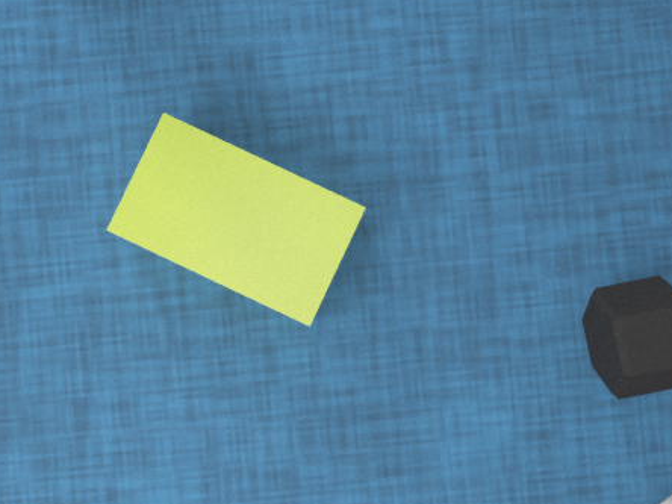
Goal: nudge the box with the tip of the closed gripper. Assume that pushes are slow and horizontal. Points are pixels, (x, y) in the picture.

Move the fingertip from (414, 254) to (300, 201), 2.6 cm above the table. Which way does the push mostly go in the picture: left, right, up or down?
left

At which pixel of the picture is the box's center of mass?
(239, 222)

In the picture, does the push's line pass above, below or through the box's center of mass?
Above it

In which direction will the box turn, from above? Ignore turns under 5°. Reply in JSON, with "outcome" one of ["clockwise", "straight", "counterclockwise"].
{"outcome": "counterclockwise"}
